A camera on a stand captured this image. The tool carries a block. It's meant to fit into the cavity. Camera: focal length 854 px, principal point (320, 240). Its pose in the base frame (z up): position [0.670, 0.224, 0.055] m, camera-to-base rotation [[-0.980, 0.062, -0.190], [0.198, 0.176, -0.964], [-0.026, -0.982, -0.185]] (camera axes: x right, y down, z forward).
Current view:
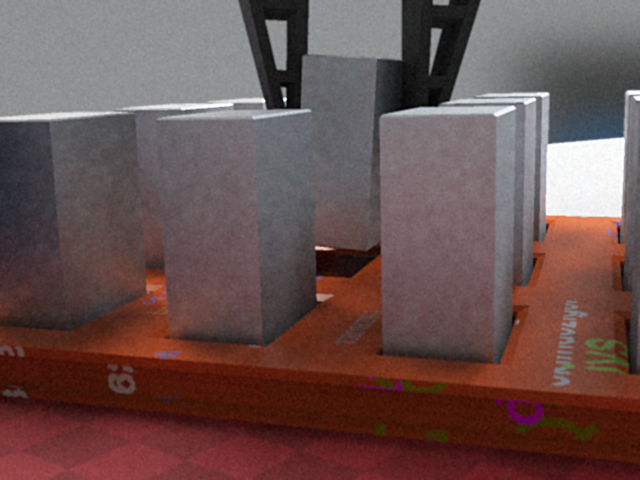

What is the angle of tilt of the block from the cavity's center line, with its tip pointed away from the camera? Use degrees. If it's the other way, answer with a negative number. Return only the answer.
0.2

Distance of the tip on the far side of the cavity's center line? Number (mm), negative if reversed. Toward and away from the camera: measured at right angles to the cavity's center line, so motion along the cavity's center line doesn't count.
10.1

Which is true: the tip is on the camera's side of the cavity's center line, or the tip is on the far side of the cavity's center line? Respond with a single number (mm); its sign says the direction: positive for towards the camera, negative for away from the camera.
-10.1

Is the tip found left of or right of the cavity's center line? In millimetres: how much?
right, 5.4 mm

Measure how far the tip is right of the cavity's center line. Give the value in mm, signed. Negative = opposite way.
5.4

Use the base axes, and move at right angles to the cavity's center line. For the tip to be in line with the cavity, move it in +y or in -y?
+y

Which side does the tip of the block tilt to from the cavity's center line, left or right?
left

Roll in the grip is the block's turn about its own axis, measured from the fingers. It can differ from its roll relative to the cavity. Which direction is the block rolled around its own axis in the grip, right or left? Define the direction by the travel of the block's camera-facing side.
left

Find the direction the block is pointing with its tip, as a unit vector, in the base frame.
[0.06, -0.02, -1.00]

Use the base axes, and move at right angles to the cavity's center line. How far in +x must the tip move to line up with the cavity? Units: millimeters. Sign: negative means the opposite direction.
7.5

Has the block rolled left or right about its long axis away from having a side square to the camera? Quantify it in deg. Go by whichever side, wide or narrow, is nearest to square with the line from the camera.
left, 16.1 degrees

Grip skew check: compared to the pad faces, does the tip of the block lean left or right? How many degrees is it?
left, 0.1 degrees

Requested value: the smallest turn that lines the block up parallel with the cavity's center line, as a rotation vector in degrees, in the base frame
[1, 4, 0]

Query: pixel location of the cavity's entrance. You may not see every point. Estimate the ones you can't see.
(328, 259)

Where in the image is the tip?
(348, 238)

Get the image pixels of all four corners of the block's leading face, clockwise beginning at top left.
(298, 244), (333, 226), (394, 232), (365, 251)

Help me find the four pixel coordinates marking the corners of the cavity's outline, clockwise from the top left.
(266, 271), (310, 245), (383, 248), (349, 275)

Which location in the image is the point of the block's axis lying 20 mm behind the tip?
(352, 162)

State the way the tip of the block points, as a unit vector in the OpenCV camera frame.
[-0.04, 0.98, 0.19]

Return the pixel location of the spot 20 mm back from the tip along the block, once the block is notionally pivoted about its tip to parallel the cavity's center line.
(347, 162)

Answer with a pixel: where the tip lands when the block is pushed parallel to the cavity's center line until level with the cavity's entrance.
(348, 251)
